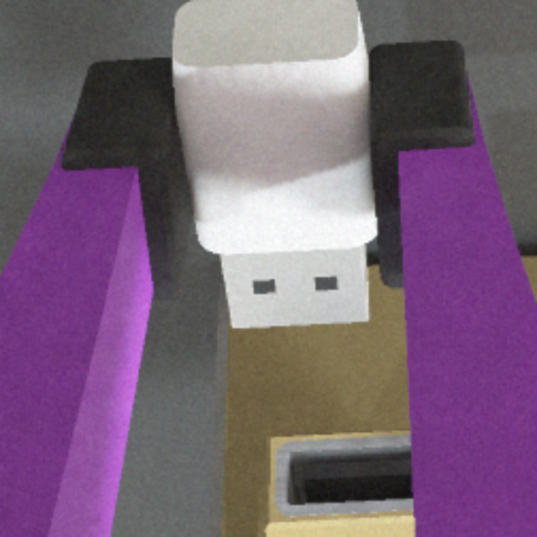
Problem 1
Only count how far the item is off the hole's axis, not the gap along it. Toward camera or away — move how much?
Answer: 12.4 mm toward the camera.

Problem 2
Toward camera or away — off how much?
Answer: 12.4 mm away from the camera.

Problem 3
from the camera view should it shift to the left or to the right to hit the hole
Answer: to the right

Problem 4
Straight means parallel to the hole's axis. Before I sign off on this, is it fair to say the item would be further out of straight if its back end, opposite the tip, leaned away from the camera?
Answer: Yes

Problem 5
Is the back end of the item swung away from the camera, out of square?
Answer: Yes

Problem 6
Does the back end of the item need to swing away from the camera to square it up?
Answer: No
